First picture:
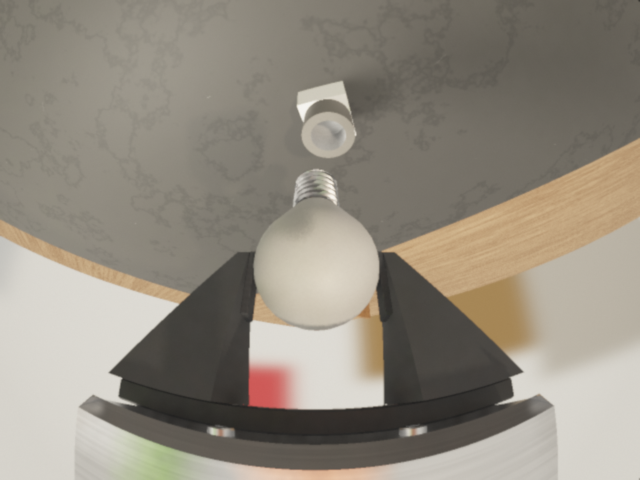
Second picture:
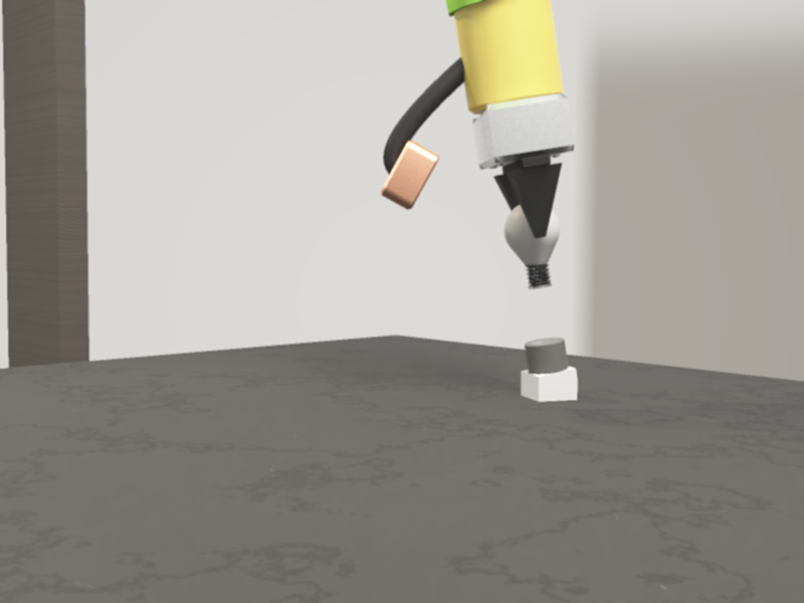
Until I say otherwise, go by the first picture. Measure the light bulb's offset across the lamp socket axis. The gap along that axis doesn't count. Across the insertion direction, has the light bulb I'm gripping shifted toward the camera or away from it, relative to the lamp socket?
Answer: It has shifted away from the camera.
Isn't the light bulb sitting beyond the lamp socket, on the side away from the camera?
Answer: Yes
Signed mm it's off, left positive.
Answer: 5.5 mm
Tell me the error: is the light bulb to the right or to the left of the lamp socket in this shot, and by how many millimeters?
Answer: To the left, 5.5 millimeters
